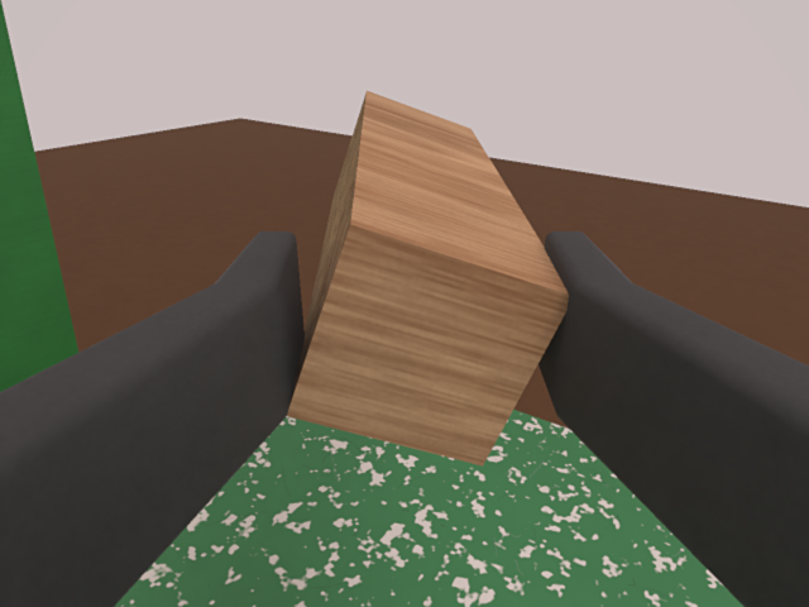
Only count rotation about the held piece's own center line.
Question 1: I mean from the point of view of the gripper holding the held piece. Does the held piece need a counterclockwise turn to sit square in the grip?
Yes
